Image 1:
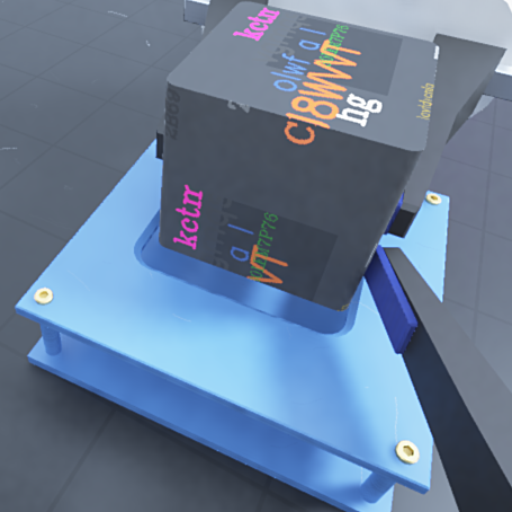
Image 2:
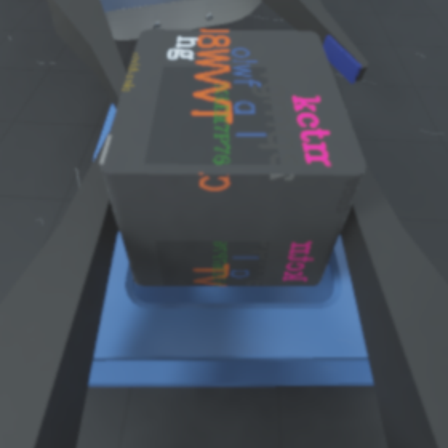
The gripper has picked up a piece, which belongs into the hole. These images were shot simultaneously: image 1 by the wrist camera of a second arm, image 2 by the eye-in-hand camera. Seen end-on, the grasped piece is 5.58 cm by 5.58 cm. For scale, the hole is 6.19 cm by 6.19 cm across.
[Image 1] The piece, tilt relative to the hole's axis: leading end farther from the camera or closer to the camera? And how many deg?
0°
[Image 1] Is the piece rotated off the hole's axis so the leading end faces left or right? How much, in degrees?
0°
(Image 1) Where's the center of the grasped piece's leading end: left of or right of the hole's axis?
right
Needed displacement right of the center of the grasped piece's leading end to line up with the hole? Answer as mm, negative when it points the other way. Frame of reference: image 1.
-2.0
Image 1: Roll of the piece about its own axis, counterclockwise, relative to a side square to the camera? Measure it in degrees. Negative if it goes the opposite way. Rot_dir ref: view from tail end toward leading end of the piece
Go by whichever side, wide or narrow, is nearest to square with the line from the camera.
-6
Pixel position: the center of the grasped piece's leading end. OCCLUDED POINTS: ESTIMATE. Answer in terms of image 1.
(273, 215)
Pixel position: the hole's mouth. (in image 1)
(264, 225)
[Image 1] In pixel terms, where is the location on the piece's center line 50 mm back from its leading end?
(311, 68)
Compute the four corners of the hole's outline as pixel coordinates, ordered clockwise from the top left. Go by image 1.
(209, 146), (375, 198), (343, 337), (133, 257)
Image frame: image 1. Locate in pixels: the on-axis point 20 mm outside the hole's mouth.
(276, 176)
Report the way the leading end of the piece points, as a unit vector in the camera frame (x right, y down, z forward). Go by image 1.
[-0.06, 0.73, 0.68]
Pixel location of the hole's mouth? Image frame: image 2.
(232, 206)
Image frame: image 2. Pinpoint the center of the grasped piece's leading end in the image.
(226, 201)
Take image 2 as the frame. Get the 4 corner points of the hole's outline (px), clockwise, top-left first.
(156, 140), (304, 141), (340, 301), (128, 301)
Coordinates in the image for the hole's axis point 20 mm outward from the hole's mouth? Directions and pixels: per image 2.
(233, 171)
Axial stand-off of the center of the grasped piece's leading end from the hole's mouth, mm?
4.5 mm
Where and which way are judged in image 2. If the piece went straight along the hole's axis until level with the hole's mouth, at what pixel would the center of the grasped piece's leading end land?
(226, 209)
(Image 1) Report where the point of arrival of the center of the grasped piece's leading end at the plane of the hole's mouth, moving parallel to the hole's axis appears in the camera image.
(270, 225)
